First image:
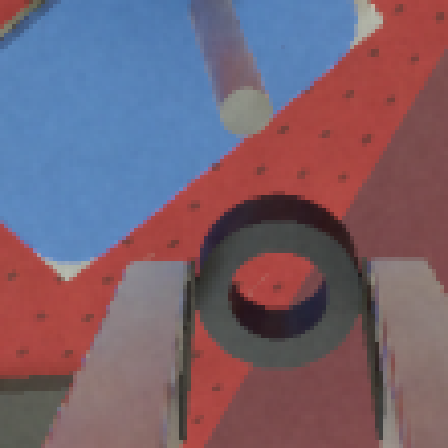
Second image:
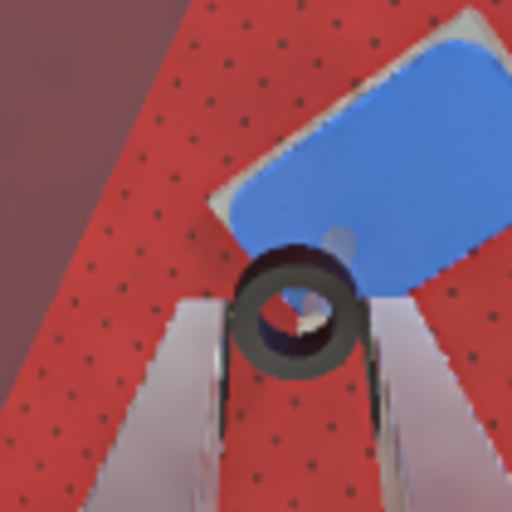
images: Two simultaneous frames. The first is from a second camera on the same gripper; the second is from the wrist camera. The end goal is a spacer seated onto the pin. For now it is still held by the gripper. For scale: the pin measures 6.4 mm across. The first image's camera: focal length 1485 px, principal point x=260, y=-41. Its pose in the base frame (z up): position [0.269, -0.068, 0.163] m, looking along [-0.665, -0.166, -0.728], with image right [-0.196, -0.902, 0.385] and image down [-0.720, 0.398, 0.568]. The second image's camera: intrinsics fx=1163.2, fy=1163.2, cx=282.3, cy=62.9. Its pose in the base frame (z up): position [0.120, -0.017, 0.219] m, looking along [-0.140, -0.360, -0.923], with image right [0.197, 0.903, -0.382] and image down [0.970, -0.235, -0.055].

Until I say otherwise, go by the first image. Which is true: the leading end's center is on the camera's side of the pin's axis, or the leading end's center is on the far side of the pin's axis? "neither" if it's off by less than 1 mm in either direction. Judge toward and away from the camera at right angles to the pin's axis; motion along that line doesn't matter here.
far side
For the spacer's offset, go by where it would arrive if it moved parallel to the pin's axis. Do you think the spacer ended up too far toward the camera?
No
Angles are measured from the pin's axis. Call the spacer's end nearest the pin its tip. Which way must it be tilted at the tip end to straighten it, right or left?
left
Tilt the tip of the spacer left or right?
Left
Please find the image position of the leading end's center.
x=277, y=265
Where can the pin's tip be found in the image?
x=246, y=112
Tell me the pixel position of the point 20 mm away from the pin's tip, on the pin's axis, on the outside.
x=272, y=189
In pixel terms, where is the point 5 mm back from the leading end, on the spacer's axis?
x=278, y=287
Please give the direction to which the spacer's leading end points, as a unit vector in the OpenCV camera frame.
[0.00, -0.30, 0.95]
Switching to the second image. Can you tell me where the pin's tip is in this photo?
x=317, y=332
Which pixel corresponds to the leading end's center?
x=296, y=300
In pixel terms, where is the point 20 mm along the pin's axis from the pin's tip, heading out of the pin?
x=301, y=399
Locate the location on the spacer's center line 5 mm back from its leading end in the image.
x=296, y=317
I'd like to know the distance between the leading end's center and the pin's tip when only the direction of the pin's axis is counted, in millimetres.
14.3 mm
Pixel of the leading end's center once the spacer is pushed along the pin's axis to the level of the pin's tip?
x=308, y=258
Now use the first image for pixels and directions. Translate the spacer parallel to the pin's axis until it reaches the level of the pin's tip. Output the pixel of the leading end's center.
x=258, y=206
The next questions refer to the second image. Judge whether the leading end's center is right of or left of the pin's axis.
left
